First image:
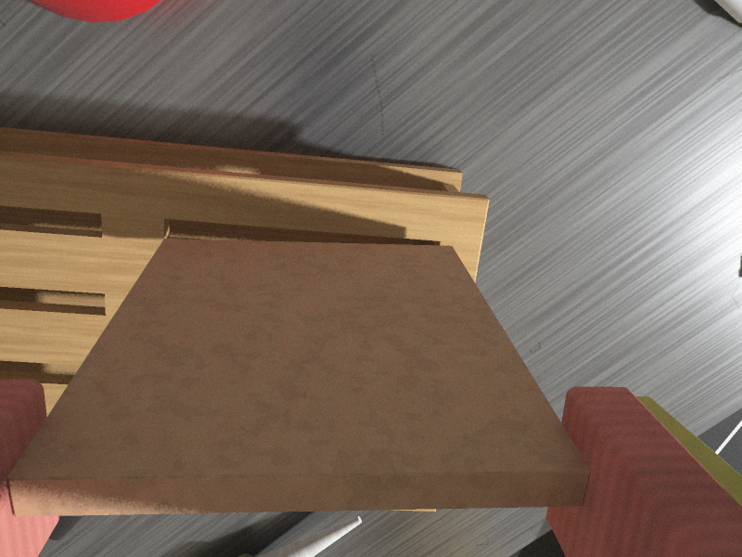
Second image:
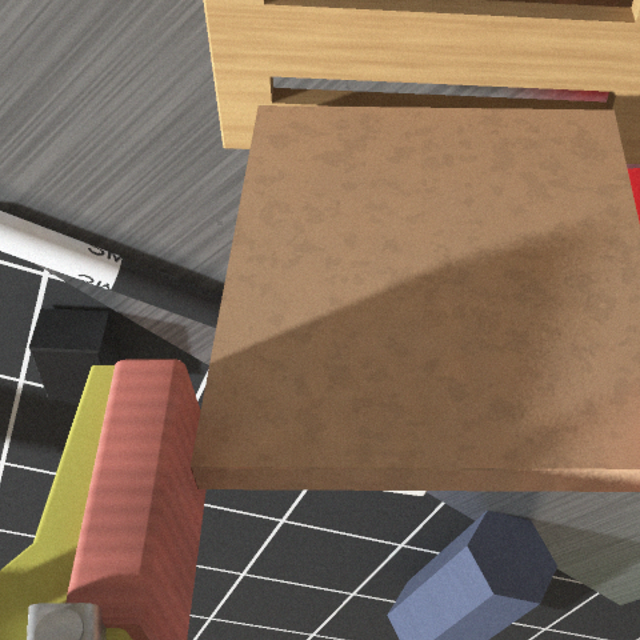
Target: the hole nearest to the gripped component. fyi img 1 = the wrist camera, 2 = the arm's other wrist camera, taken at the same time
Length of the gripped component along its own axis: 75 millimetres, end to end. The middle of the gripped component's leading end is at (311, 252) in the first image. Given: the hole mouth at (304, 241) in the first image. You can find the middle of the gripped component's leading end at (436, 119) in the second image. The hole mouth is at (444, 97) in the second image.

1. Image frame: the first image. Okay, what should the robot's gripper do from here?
Twist the gripped component 3 degrees clockwise, as seen from its tail end. Move the gripped component 1.7 mm left. Then guide it straight in.
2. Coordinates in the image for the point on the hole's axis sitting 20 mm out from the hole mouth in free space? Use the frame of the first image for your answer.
(301, 272)
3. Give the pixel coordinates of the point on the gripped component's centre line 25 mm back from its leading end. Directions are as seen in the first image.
(311, 300)
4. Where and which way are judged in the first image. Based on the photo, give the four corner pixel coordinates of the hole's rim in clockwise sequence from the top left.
(164, 218), (440, 241), (437, 263), (164, 242)
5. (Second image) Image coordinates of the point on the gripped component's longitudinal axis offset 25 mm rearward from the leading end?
(438, 214)
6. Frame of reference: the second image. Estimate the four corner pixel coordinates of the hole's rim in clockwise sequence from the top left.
(269, 76), (617, 91), (610, 117), (271, 103)
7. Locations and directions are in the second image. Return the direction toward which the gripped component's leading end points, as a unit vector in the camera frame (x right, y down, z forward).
[0.00, -0.78, 0.62]
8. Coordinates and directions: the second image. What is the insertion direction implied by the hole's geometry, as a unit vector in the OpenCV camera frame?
[-0.03, -0.80, 0.60]
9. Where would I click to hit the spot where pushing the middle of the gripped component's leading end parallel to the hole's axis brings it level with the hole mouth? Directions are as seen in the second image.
(435, 95)
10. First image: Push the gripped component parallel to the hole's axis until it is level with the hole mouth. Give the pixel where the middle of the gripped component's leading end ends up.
(311, 243)
